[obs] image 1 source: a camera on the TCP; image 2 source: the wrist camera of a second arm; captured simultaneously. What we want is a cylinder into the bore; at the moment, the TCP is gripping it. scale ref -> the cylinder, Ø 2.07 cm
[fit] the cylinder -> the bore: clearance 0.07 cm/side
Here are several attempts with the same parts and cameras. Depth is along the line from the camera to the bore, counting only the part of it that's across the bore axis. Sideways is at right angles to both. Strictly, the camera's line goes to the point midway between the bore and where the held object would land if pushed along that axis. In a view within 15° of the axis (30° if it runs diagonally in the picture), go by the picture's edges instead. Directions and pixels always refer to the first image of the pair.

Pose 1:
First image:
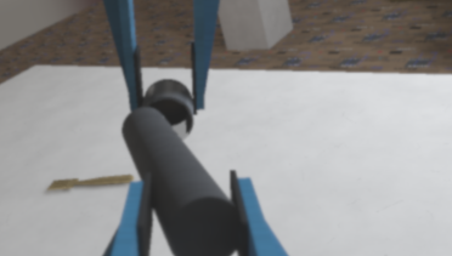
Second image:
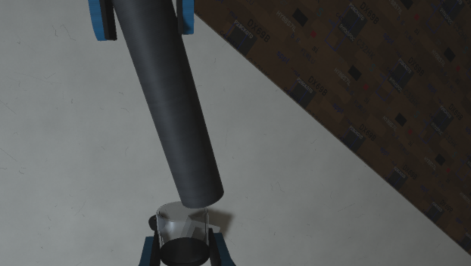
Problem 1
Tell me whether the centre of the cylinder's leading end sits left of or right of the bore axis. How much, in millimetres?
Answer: 9.8 mm left
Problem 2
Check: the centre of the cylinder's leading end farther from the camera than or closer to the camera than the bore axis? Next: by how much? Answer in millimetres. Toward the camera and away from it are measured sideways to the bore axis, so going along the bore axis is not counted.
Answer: 2.2 mm farther
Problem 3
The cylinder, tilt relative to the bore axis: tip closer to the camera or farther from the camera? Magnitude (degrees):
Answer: 10° farther
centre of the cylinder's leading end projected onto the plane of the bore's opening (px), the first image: (145, 123)
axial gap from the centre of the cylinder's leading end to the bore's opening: 6.4 mm

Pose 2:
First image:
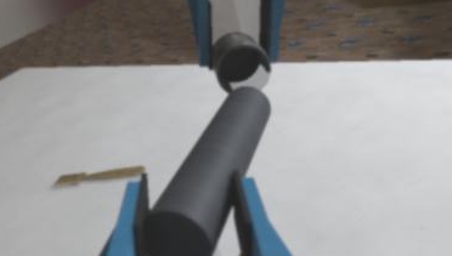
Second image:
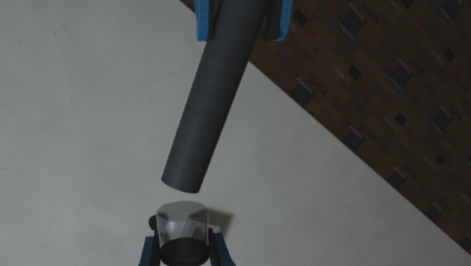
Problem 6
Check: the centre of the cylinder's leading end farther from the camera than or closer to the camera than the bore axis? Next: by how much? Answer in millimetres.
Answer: 12.8 mm farther
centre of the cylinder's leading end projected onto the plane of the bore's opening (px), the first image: (244, 101)
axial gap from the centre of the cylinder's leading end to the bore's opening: 8.1 mm

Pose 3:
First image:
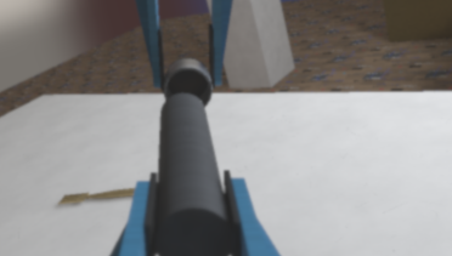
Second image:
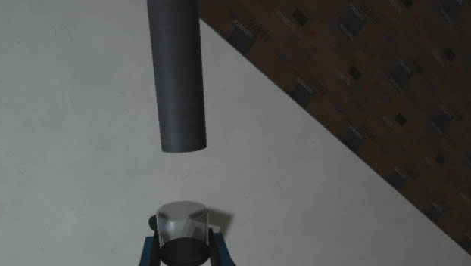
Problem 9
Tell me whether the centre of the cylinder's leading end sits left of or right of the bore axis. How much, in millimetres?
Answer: 2.6 mm left
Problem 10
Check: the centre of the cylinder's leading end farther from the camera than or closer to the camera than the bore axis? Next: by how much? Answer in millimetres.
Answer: 2.8 mm farther
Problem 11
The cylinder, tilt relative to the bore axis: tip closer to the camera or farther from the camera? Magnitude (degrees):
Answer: 2° closer
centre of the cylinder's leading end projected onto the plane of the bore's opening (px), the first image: (182, 96)
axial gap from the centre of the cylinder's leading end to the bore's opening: 29.5 mm

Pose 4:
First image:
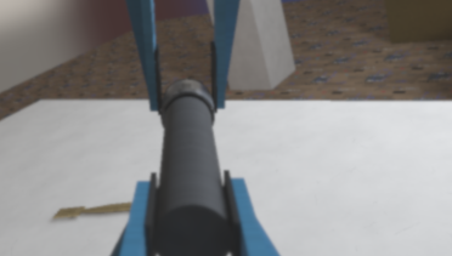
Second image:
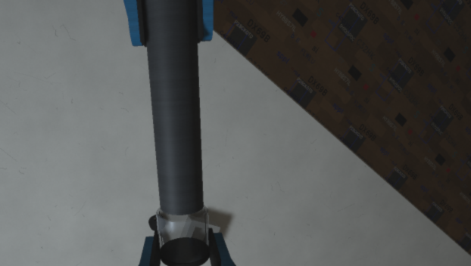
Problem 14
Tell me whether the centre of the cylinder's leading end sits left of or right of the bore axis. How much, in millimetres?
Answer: 0.0 mm
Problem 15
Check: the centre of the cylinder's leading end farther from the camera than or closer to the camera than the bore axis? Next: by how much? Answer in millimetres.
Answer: 0.0 mm
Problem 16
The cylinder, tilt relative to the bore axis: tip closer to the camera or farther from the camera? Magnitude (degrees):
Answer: 0°
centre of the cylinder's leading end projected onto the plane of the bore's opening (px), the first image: (187, 117)
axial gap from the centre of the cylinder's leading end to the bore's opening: 2.1 mm

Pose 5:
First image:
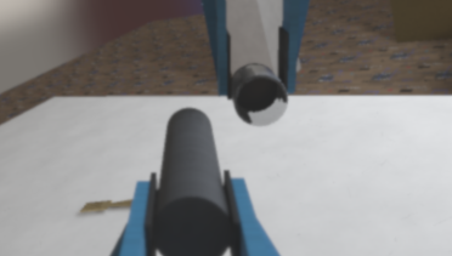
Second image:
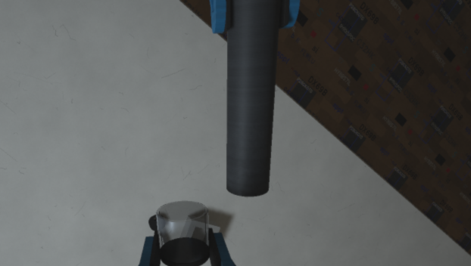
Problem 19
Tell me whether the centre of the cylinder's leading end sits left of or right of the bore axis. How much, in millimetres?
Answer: 34.7 mm left
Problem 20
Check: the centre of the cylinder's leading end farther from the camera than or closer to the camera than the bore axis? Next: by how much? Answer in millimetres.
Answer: 2.5 mm farther
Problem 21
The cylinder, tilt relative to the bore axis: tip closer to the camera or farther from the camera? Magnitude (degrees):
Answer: 4° farther
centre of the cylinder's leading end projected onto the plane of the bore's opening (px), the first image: (188, 125)
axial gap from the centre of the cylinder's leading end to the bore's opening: 5.5 mm
